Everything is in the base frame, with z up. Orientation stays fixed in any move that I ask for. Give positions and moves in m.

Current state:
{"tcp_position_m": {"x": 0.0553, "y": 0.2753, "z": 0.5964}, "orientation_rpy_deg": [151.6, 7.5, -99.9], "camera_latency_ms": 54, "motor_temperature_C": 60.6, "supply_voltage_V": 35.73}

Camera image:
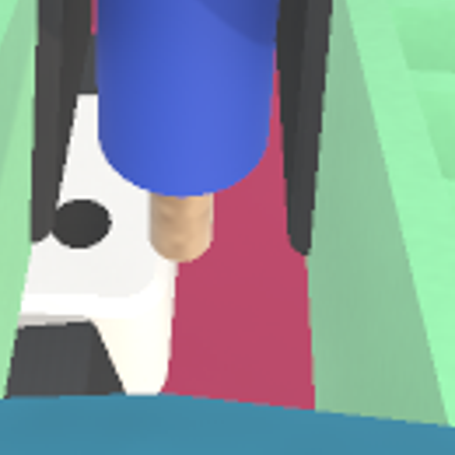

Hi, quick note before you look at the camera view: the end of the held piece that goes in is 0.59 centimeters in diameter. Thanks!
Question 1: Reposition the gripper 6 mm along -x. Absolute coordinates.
{"x": 0.0493, "y": 0.2753, "z": 0.5964}

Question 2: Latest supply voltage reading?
35.73 V
